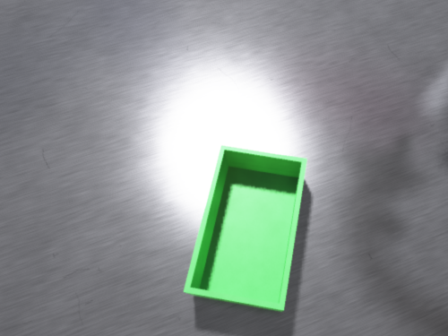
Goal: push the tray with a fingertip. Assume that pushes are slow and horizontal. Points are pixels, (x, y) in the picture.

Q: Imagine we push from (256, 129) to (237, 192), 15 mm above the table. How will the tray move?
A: It slides, and turns counterclockwise by about 10° (seen from above).
